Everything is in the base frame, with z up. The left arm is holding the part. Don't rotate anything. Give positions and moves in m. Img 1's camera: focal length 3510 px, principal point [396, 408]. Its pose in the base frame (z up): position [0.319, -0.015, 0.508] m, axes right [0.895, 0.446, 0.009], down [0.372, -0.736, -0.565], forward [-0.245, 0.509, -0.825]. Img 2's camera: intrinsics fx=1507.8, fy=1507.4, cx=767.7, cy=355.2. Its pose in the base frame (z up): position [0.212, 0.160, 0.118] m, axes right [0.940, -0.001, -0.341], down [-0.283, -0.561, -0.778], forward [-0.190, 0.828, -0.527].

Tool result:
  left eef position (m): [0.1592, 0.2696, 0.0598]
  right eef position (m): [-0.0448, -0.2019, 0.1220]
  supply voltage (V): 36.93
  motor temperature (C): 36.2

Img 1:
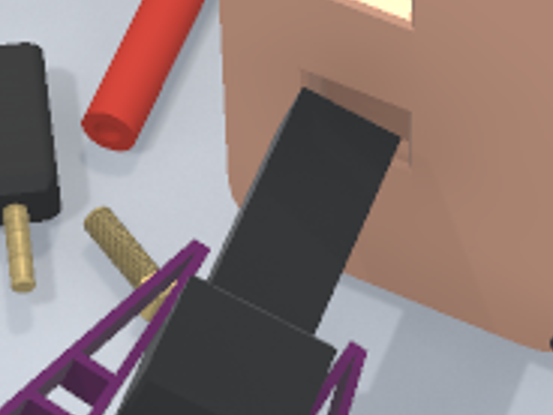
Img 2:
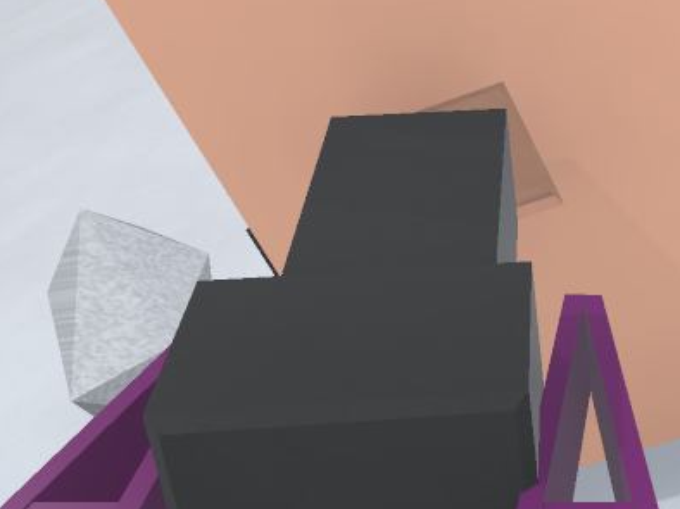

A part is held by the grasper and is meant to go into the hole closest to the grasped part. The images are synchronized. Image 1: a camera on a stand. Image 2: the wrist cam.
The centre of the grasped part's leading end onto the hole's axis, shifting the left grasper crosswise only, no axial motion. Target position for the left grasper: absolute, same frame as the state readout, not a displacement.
[0.1592, 0.2696, 0.0563]
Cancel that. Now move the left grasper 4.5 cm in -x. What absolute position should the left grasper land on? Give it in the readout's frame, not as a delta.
[0.1142, 0.2696, 0.0598]
